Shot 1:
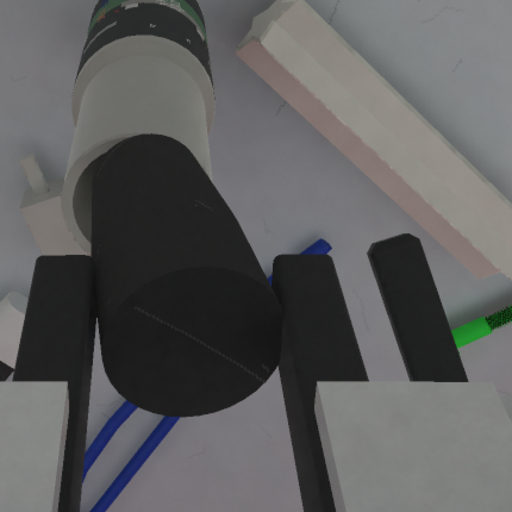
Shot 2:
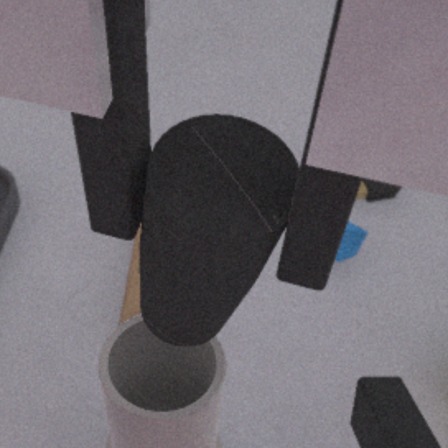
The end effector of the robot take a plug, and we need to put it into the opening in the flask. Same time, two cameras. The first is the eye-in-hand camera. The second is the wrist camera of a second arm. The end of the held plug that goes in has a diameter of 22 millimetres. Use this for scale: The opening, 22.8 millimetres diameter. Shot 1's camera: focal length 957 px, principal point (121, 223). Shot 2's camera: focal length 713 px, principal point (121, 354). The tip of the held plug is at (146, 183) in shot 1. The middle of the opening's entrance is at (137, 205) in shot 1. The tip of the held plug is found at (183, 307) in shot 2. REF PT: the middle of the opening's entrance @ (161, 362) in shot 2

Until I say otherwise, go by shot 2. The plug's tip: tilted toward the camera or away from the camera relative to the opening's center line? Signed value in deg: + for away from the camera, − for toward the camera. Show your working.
Tip at (183, 307)
30 mm back along its center line: (210, 223)
If it were straight, that would be at (186, 206)
The difference has a component of 14.9 px toward the camera
At about 4.62 px/mm, that's 14.9 / 4.62 = 3.2 mm
Its back end leans asin(3.2 / 30) = 6° that way, so its tip points away from the camera
Final answer: +6

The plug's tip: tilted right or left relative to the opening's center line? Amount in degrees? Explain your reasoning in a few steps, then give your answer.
Tip at (183, 307)
30 mm back along its center line: (210, 223)
If it were straight, that would be at (186, 206)
The difference has a component of 23.5 px right
At about 6.06 px/mm, that's 23.5 / 6.06 = 3.9 mm
Its back end leans asin(3.9 / 30) = 7° that way, so its tip points left
Final answer: Left, 7 deg

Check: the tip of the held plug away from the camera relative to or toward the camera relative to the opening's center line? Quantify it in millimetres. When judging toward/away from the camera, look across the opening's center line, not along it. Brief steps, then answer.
Shot 2: tip at (183, 307), opening at (161, 362)
Shot 1: tip at (146, 183), opening at (137, 205)
Let g be the gap along the axis, d the offset away from shot 2's camera, and s the offset to the right in shot 2
s ≈ 4.4 mm
In shot 2 it looks 11.2 mm out along the axis: 0.49 g + 0.87 d - 0.03 s = 11.2
In shot 1 it looks -3.6 mm out along the axis: 0.44 g - 0.83 d - 0.33 s = -3.6
Solving: g = 9.5 mm, d = 7.6 mm
Final answer: Away, 7.6 mm
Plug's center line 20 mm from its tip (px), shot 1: (166, 248)
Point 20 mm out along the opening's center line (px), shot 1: (134, 262)
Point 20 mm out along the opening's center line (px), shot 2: (160, 309)
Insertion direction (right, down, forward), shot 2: [0.06, 0.50, 0.86]
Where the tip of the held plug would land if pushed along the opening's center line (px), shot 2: (182, 332)
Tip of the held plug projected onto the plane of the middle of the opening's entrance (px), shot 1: (147, 160)

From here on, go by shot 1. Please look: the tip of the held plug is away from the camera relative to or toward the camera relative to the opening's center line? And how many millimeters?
Toward, 8.7 mm

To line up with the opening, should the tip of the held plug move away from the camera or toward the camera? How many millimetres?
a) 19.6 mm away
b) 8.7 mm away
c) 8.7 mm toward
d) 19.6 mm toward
b
